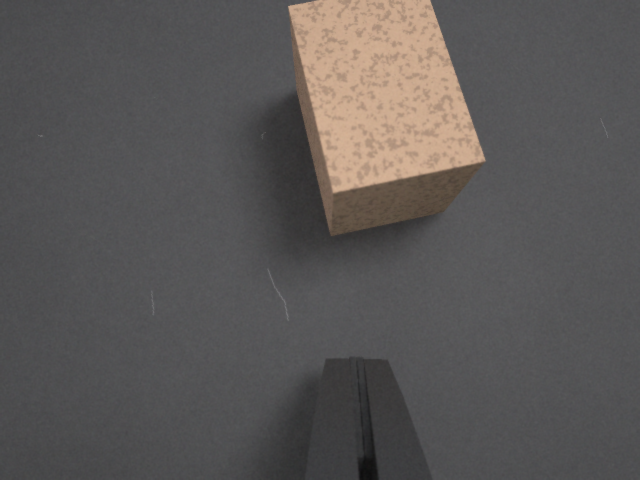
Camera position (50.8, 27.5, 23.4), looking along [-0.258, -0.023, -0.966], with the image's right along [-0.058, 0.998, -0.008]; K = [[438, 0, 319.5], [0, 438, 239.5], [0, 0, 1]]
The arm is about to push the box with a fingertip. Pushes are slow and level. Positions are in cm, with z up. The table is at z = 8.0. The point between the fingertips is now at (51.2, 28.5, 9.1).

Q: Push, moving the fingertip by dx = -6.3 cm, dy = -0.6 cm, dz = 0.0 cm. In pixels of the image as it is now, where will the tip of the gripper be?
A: (346, 184)

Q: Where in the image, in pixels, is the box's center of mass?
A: (373, 118)

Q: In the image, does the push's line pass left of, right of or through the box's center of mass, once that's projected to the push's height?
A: Left of it

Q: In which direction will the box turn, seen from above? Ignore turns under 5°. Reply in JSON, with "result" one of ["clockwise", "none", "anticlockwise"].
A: {"result": "clockwise"}

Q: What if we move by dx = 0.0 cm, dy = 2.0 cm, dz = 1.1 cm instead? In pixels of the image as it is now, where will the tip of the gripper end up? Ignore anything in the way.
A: (427, 376)
